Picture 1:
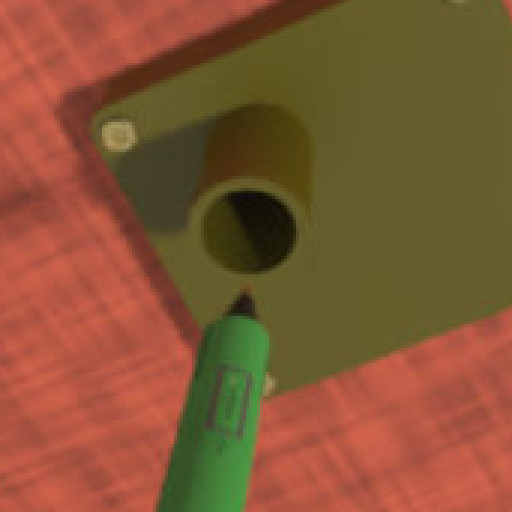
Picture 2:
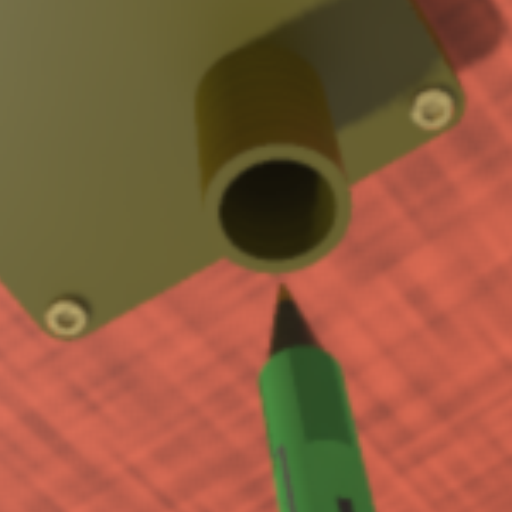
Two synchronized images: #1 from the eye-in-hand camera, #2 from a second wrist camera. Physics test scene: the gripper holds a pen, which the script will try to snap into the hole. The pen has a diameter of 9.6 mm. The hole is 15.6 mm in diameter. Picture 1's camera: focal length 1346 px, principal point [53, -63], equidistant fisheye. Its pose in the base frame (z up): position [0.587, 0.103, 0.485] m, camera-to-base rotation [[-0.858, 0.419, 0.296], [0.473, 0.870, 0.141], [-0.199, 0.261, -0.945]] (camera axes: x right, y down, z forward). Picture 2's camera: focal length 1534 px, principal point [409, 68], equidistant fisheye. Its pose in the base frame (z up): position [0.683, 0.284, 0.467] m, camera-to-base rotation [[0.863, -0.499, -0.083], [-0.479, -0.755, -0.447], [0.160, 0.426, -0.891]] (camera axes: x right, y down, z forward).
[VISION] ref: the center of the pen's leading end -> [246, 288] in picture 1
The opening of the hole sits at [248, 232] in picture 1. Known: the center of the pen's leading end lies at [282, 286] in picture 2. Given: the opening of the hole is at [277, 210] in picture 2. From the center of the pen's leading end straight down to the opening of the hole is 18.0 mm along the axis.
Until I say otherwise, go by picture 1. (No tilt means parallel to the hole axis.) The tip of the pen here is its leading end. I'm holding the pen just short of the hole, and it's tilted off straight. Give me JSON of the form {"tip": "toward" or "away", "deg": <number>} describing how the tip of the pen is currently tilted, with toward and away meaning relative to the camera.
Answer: {"tip": "away", "deg": 3}
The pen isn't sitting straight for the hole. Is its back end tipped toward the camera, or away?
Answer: Toward
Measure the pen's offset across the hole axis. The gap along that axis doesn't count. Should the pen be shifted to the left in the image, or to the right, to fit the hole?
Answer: It should be shifted to the left.
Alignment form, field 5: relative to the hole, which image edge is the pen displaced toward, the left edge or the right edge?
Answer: Right edge
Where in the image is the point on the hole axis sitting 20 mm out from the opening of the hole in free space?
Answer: [239, 294]
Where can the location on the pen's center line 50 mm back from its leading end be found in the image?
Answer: [206, 479]
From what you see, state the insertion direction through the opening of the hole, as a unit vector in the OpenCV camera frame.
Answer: [0.20, -0.26, 0.94]
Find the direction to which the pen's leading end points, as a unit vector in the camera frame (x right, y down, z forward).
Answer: [0.22, -0.21, 0.95]
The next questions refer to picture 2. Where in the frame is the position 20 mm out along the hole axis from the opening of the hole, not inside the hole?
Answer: [292, 295]
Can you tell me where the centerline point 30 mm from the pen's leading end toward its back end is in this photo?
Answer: [315, 454]
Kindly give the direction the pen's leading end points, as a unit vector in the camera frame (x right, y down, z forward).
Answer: [-0.18, -0.47, 0.86]
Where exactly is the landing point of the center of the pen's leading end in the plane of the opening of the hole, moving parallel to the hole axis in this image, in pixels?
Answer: [270, 211]
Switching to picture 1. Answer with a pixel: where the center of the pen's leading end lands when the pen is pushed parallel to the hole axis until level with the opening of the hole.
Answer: [254, 232]
